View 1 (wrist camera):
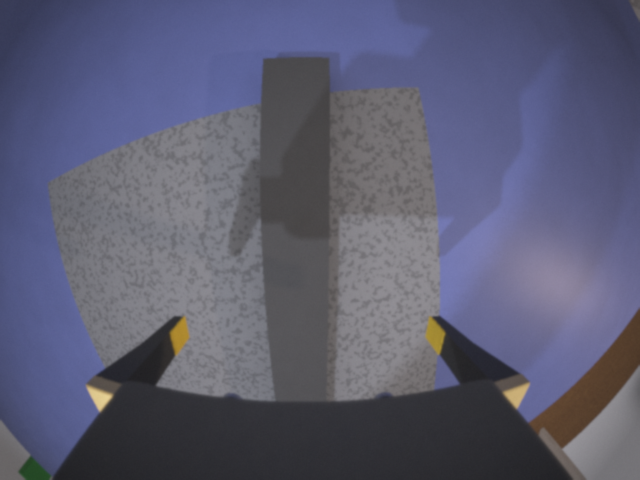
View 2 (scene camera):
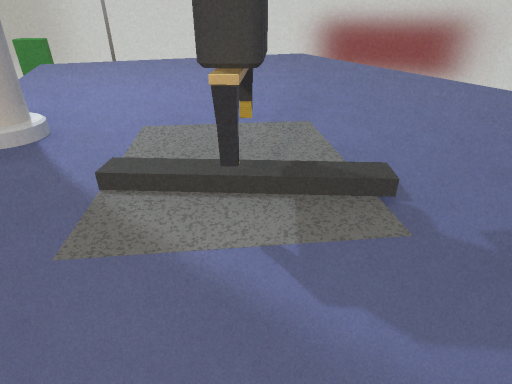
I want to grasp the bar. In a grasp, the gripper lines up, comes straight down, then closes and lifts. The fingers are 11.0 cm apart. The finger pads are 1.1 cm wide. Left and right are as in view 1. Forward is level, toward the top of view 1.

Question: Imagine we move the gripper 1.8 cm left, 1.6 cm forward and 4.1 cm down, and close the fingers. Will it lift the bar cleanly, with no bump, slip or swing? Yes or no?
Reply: Yes

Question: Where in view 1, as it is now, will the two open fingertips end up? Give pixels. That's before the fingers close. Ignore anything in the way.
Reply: (183, 266) and (372, 268)

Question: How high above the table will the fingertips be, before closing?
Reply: 0.5 cm

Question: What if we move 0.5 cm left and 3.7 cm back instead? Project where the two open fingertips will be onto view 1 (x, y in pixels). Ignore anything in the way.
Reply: (195, 385) and (406, 386)

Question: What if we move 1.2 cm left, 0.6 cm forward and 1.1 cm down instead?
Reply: (174, 304) and (397, 307)

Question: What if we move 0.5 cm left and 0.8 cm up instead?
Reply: (171, 334) and (424, 336)
